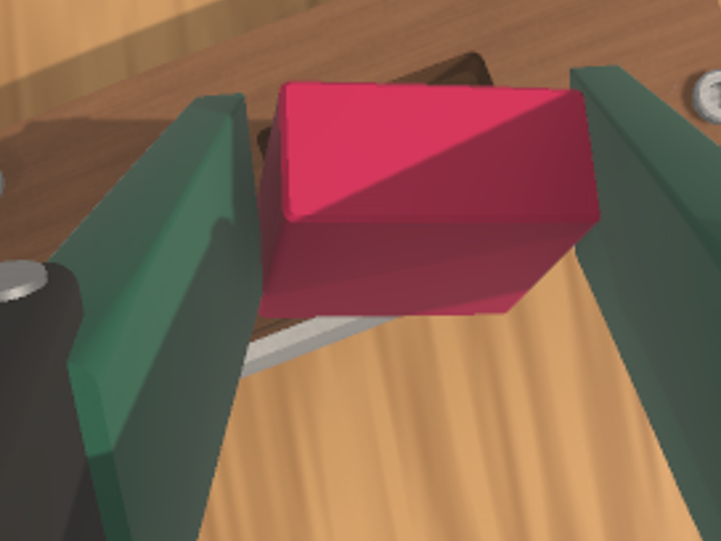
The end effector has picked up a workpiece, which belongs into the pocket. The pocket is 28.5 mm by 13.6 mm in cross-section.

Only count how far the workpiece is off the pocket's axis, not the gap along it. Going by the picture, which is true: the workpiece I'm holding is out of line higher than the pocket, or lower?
lower

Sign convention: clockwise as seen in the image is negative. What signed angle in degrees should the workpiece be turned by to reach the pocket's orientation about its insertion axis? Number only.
19

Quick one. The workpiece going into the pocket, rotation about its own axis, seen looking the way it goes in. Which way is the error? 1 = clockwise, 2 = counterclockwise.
1

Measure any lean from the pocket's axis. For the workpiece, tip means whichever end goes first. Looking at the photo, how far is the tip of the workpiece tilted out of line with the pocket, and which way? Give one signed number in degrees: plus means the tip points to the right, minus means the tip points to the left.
-10°

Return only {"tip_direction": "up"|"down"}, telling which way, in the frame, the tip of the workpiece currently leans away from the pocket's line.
{"tip_direction": "down"}

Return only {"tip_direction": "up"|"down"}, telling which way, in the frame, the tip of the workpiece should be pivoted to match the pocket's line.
{"tip_direction": "up"}

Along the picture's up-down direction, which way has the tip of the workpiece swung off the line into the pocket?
Downward

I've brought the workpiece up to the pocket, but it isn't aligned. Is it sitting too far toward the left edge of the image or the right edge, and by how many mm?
The left edge, 0.6 mm
